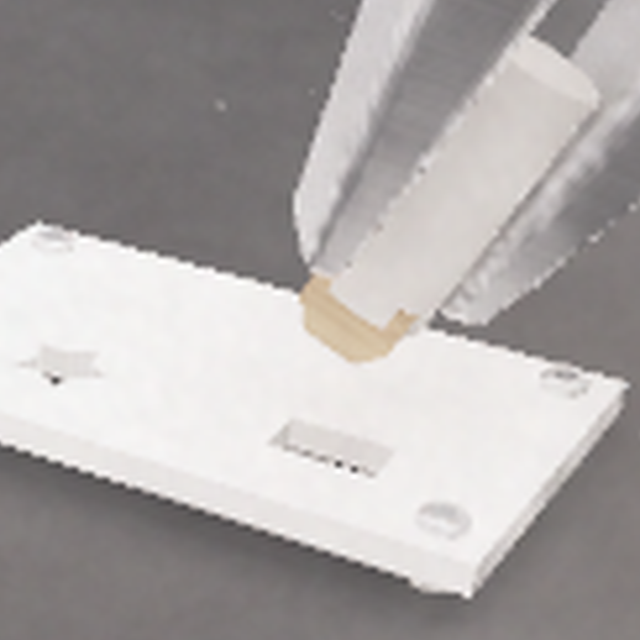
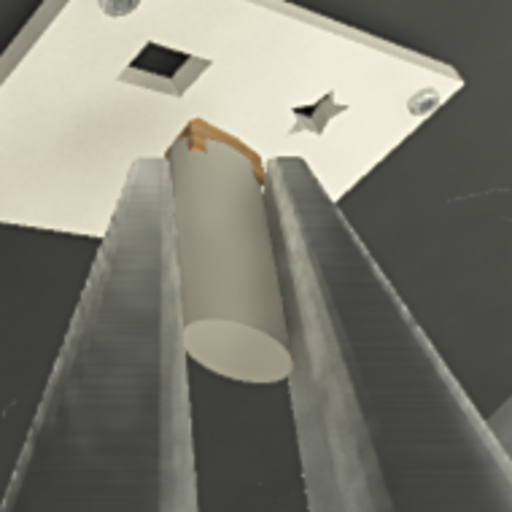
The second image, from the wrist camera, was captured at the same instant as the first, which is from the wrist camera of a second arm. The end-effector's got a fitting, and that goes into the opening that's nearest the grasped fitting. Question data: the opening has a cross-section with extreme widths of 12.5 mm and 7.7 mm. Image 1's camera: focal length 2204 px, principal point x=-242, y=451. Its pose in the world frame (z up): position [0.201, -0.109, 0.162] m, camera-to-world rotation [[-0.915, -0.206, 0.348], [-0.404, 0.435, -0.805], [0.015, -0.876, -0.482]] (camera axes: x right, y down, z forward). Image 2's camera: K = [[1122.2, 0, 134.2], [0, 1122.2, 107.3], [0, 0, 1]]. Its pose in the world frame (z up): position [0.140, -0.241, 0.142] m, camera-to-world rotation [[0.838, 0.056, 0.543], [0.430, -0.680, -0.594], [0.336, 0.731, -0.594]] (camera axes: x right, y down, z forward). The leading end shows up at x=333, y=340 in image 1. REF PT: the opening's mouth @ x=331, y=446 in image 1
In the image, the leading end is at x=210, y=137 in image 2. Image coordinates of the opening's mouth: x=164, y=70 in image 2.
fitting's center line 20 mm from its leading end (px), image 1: x=435, y=202
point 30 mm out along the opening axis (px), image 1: x=372, y=189
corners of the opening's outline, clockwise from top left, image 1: x=264, y=443, x=292, y=417, x=399, y=449, x=373, y=477
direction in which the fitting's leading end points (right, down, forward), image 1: [-0.33, 0.66, 0.67]
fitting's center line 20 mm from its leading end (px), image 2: x=223, y=236
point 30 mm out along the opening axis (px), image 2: x=251, y=245
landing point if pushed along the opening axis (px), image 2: x=175, y=68
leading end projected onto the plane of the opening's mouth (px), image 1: x=317, y=446
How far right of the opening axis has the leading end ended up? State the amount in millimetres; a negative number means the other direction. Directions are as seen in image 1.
-1.5
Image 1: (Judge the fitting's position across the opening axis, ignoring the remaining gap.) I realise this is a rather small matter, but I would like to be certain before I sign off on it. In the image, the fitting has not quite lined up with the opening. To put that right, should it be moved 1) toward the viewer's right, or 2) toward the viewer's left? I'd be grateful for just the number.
1
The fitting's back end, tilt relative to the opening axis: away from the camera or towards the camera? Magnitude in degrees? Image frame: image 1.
11° towards
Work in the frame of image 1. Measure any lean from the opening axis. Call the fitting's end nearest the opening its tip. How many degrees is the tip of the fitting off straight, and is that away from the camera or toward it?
11°, away from the camera
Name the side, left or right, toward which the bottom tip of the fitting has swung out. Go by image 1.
left
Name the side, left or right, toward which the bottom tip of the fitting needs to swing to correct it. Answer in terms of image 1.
right
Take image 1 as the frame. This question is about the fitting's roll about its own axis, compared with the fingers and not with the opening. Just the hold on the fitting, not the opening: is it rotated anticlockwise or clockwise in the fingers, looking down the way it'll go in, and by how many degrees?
Clockwise, 32°
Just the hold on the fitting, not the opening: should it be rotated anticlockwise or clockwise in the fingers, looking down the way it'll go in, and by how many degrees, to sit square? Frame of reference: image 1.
Anticlockwise, 32°
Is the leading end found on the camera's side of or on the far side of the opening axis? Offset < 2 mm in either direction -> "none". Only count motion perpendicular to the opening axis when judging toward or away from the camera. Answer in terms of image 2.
none
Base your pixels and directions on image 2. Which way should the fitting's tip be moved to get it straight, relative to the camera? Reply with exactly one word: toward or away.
toward
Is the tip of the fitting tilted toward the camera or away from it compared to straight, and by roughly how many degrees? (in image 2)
Away from the camera, 22°
